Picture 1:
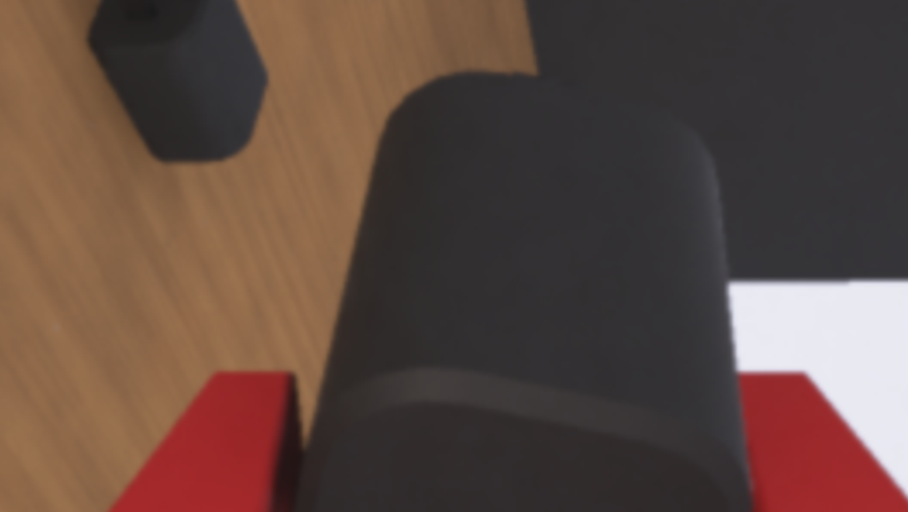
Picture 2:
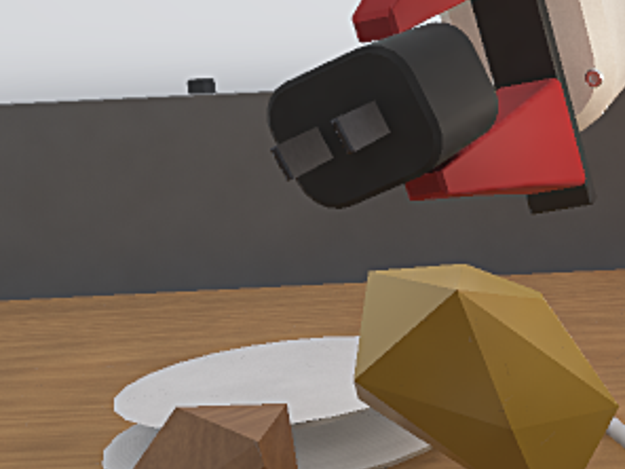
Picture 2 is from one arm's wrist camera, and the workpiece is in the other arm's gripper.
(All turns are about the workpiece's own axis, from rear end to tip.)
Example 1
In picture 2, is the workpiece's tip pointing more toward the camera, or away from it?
toward
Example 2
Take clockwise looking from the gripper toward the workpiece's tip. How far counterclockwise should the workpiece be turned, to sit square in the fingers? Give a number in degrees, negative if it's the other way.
+12
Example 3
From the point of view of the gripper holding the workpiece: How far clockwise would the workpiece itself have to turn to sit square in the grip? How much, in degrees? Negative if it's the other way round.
-12
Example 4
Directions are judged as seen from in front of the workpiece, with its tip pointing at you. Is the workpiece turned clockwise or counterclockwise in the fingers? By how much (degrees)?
counterclockwise, 12°
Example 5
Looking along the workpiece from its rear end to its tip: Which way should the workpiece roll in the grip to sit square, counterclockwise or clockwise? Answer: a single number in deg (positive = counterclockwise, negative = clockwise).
+12
